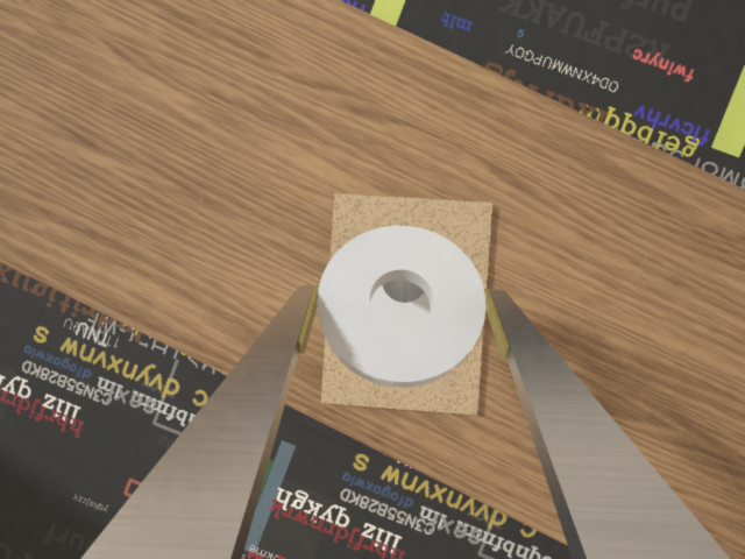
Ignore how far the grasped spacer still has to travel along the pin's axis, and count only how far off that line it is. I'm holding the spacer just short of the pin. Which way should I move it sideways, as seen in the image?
Right.
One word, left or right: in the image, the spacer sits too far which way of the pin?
left
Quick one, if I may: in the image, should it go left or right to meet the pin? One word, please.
right
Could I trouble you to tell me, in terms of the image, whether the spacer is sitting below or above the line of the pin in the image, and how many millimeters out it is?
Below, 8.2 mm
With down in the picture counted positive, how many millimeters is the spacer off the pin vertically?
8.2 mm
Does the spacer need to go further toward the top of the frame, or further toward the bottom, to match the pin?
Further toward the top
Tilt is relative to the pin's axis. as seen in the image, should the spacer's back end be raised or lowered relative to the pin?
it should be lowered.
